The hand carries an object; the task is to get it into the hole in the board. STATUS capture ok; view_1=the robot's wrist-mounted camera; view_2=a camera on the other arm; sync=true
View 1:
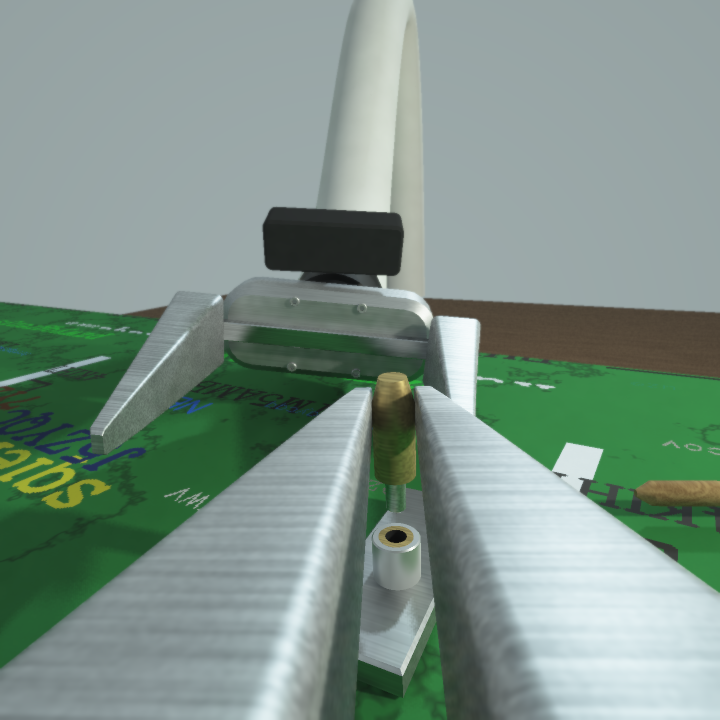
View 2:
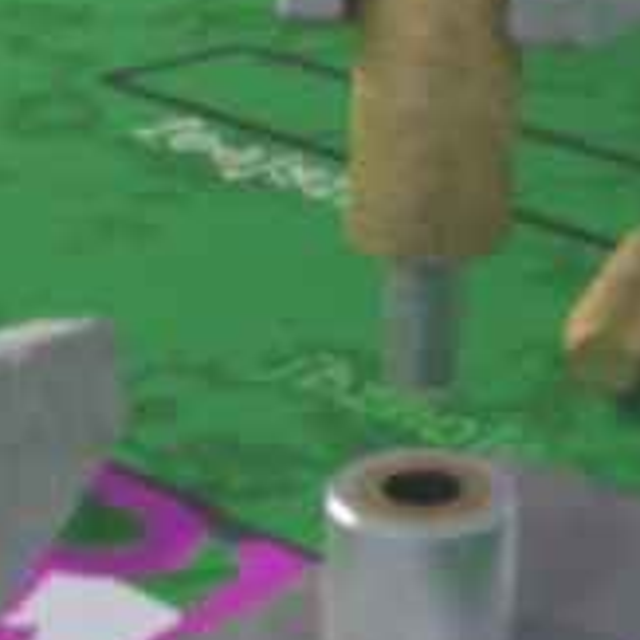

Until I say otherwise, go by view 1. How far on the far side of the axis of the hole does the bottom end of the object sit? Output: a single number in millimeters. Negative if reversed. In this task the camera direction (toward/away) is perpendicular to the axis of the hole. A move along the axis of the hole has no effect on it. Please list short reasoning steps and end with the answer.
View 1: lower end at (396, 508), hole at (396, 536)
View 2: lower end at (421, 388), hole at (423, 488)
Let g be the gap along the axis, d the offset away from view 1's camera, and s the offset to the right in view 1
s ≈ 0.2 mm
In view 1 it looks 7.0 mm out along the axis: 0.82 g + 0.58 d = 7.0
In view 2 it looks 6.9 mm out along the axis: 0.89 g - 0.45 d + 0.1 s = 6.9
Solving: g = 8.1 mm, d = 0.7 mm
Answer: 0.7

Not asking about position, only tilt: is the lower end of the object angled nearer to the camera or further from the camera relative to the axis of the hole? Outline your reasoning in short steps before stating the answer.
Lower end at (396, 508)
30 mm back along its center line: (393, 408)
If it were straight, that would be at (393, 405)
The difference has a component of 2.2 px nearer to the camera
At about 1.42 px/mm, that's 2.2 / 1.42 = 1.5 mm
Its top leans asin(1.5 / 30) = 3° that way, so its lower end points further from the camera
Answer: further
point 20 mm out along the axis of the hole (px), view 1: (394, 470)
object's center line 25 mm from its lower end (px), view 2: (440, 38)
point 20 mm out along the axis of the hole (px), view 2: (433, 226)
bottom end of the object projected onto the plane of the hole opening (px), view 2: (417, 492)
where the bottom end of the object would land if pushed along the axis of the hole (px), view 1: (396, 534)

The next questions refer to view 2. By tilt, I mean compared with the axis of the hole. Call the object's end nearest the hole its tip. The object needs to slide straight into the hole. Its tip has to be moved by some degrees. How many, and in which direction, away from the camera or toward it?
3 degrees, away from the camera.

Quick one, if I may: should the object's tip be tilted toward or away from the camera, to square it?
Away

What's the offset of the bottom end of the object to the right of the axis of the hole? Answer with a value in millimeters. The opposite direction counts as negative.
-0.4
